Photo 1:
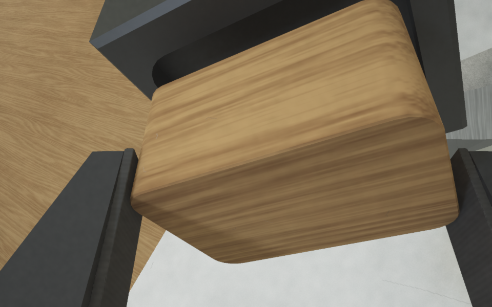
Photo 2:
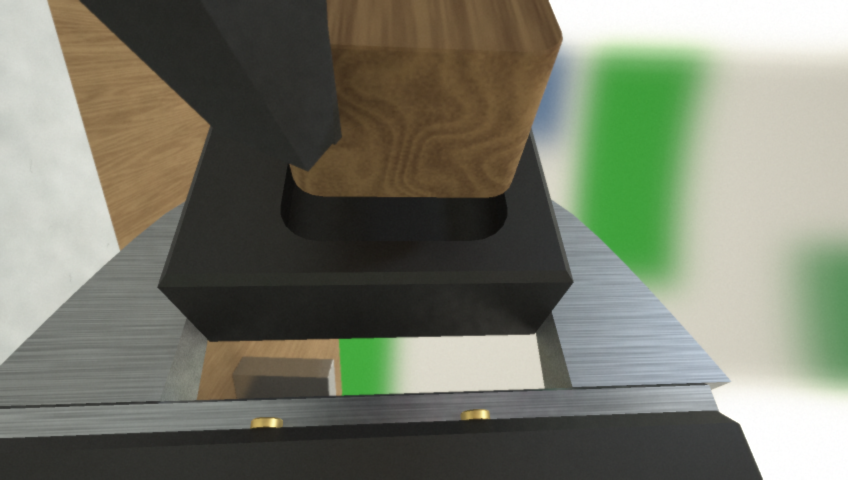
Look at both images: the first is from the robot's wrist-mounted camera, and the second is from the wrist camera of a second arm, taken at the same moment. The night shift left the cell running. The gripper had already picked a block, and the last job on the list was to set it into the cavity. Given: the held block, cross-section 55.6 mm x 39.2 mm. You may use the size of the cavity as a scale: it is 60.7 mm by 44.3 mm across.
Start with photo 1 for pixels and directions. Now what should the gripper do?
It's lined up and straight, so slide it straight in.
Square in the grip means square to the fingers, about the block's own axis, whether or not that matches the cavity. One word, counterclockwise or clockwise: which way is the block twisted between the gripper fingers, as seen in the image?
counterclockwise
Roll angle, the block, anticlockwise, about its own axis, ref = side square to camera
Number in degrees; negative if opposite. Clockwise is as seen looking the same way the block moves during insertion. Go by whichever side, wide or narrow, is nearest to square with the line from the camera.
20
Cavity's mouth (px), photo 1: [290, 84]
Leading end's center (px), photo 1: [288, 107]
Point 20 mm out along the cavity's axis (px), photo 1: [295, 148]
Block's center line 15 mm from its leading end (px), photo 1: [292, 159]
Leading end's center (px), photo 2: [402, 94]
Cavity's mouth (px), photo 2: [394, 128]
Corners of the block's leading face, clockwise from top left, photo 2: [317, 18], [478, 25], [516, 199], [289, 197]
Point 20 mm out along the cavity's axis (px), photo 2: [396, 45]
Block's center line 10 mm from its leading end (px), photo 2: [403, 50]
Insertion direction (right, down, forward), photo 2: [-0.07, 0.55, 0.83]
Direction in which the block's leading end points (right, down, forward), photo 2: [-0.07, 0.56, 0.83]
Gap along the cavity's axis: 8.8 mm
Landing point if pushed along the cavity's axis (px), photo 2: [401, 127]
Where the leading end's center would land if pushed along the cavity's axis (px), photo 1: [286, 81]
